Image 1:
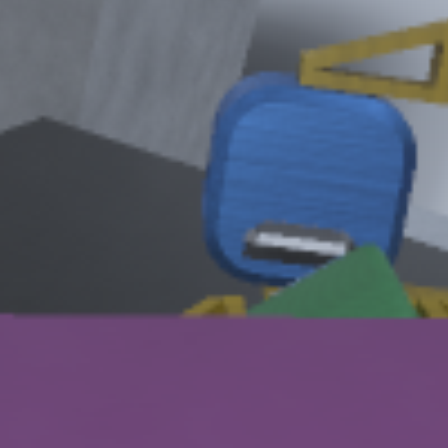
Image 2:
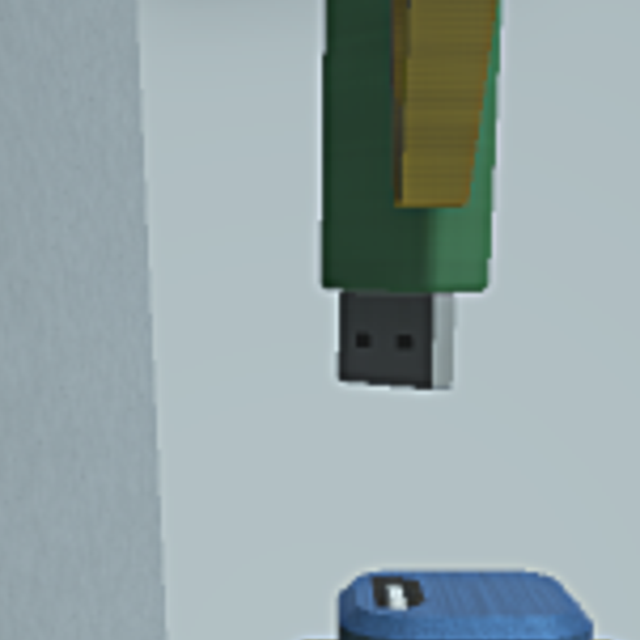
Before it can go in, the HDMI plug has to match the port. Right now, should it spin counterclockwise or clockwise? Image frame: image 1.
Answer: clockwise
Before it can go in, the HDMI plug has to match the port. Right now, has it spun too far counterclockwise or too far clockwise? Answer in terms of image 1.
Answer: counterclockwise
